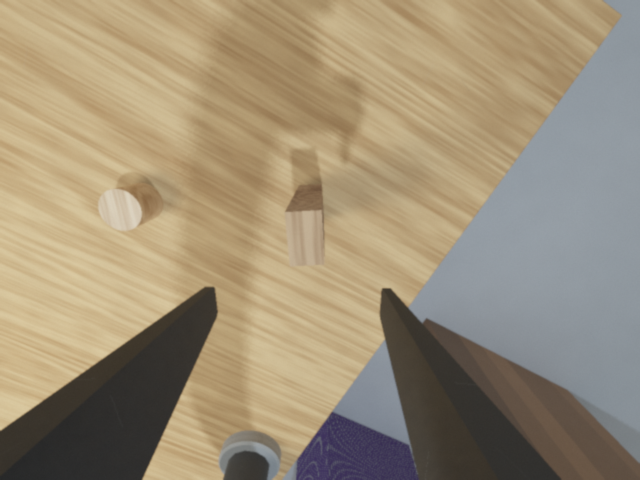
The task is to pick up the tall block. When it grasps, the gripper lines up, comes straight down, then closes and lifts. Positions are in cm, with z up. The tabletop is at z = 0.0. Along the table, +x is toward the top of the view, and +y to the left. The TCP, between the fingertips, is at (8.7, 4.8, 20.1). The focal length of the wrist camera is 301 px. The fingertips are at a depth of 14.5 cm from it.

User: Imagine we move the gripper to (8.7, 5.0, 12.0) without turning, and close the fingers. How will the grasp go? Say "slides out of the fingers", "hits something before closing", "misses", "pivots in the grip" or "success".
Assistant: success

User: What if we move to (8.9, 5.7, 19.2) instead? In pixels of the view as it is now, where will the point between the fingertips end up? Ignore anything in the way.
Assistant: (282, 288)

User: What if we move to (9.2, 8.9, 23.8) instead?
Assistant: (176, 341)
